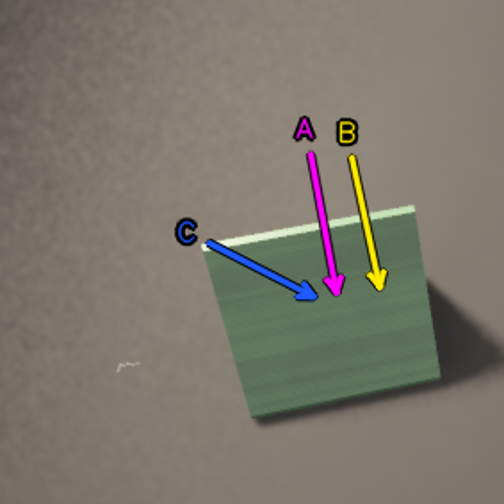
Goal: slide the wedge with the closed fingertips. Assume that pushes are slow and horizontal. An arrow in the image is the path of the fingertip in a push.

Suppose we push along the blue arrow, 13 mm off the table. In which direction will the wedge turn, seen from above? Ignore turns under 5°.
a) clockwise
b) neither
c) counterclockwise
c
